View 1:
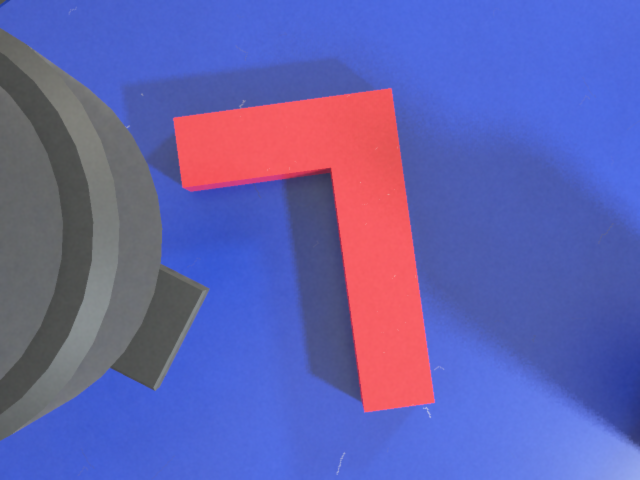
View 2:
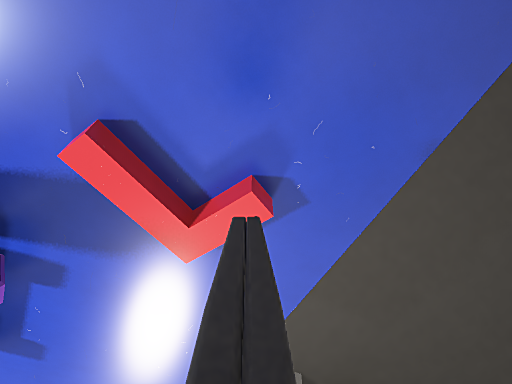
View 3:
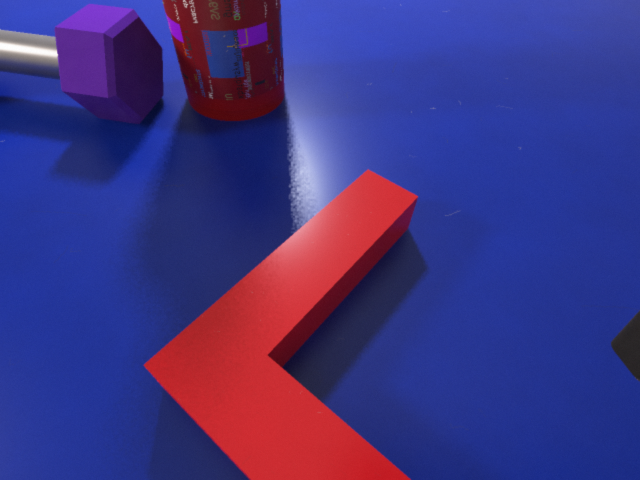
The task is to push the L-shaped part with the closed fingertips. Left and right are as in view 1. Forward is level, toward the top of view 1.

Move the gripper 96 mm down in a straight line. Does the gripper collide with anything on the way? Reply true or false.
true
